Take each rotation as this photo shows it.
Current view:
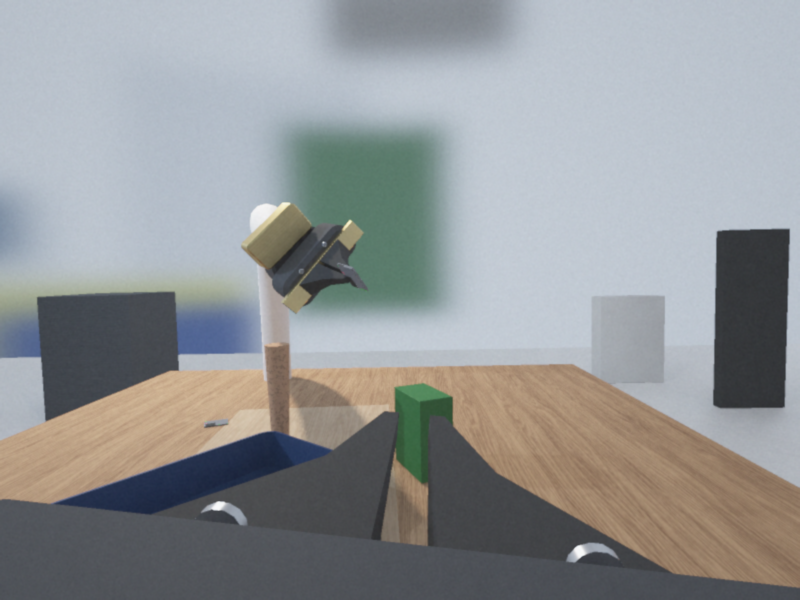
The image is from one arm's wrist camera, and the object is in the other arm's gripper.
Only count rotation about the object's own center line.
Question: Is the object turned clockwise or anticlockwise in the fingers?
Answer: clockwise

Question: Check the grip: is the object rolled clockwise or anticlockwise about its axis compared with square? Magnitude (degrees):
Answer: 11° clockwise
